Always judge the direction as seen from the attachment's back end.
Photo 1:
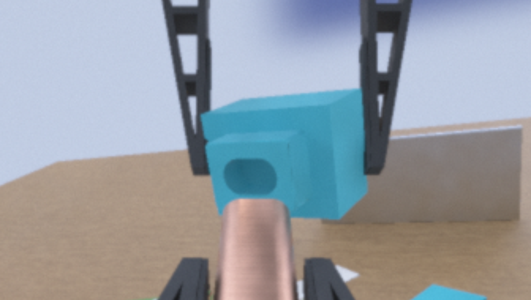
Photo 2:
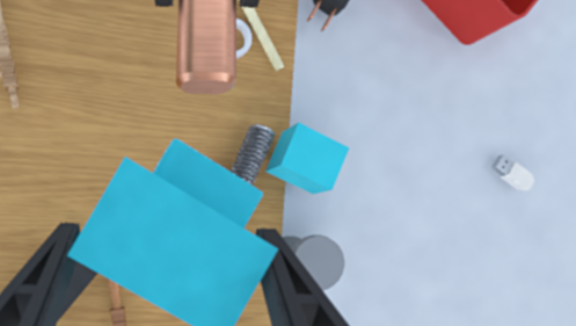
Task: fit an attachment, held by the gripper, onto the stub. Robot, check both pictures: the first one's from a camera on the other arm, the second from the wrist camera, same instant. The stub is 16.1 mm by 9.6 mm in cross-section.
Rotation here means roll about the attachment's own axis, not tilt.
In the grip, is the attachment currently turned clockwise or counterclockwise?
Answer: clockwise
